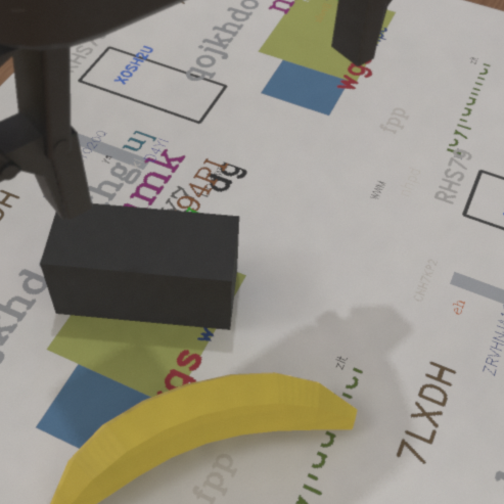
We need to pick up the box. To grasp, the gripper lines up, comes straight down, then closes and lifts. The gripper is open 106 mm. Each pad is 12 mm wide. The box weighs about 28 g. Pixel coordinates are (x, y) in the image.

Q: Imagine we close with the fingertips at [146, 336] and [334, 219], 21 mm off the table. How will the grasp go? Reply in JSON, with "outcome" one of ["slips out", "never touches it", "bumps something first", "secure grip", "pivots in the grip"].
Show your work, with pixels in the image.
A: Way in: clear.
The fingers overlap it by 18 mm from their tips.
They meet a corner or a slope.
That's too steep for friction to hold.
Answer: {"outcome": "slips out"}
